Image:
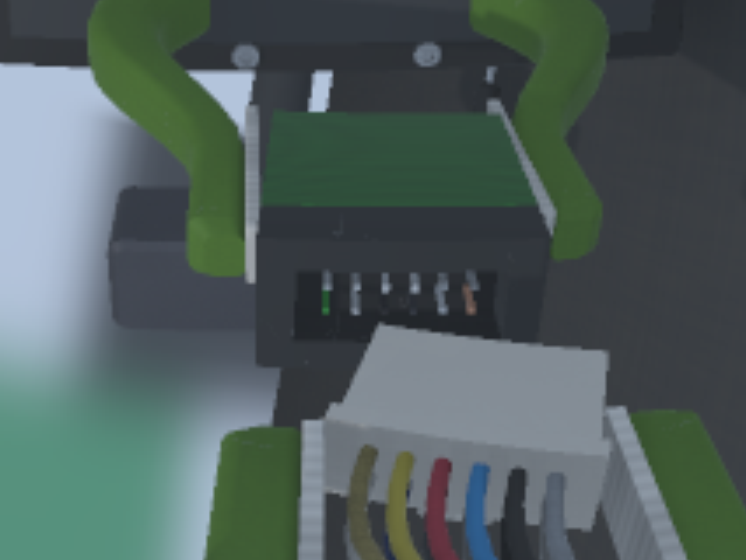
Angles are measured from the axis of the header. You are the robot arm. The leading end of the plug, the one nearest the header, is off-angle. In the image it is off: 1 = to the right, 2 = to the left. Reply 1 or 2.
1

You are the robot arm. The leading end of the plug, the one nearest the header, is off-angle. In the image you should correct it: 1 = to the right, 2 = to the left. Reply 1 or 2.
2

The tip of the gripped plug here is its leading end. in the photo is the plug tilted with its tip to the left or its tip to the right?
right

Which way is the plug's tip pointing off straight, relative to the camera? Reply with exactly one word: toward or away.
away

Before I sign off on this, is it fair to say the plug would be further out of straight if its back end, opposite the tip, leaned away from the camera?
No

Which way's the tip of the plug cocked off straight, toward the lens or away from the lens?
Away

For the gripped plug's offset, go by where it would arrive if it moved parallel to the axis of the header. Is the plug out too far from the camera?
Yes

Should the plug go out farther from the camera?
No

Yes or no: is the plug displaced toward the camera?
No

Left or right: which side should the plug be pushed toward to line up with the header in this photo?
left

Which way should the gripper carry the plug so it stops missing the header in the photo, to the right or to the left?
It should carry it to the left.

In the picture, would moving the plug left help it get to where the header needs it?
Yes
